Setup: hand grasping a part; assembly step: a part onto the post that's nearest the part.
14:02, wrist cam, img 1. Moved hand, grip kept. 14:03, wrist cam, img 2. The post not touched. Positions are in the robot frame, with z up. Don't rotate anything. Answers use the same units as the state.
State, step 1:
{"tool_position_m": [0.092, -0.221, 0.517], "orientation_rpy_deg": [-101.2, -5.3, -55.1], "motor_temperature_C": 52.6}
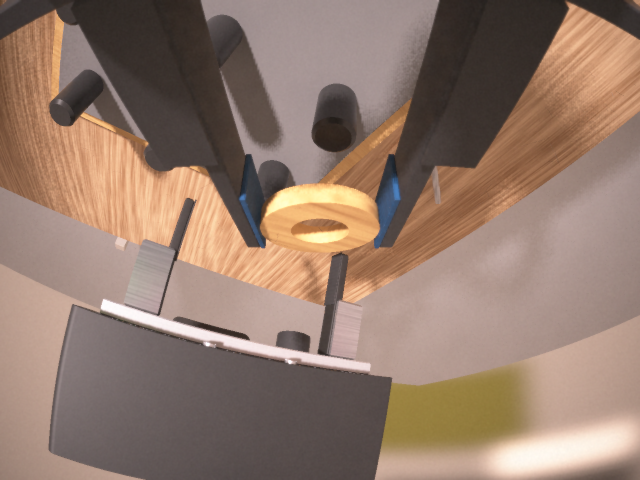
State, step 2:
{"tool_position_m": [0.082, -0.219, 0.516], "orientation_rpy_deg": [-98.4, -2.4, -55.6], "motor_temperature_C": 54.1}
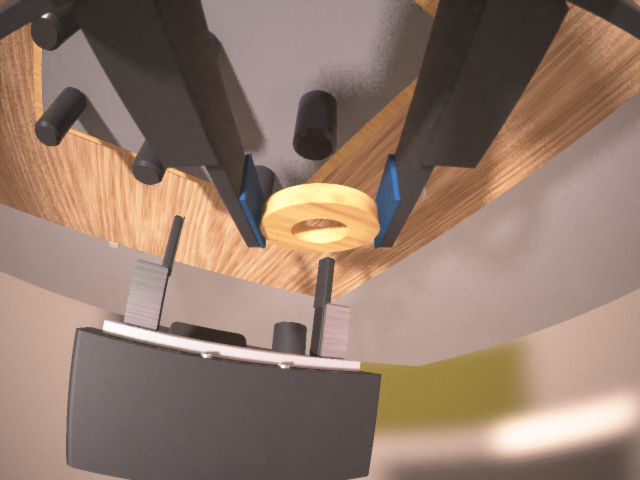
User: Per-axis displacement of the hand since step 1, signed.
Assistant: [-0.010, 0.002, -0.001]
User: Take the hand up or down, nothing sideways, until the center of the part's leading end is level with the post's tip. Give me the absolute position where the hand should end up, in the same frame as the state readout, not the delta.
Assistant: [0.082, -0.219, 0.481]
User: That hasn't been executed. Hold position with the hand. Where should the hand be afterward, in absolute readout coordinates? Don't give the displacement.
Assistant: [0.082, -0.219, 0.516]
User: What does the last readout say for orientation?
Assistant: [-98.4, -2.4, -55.6]
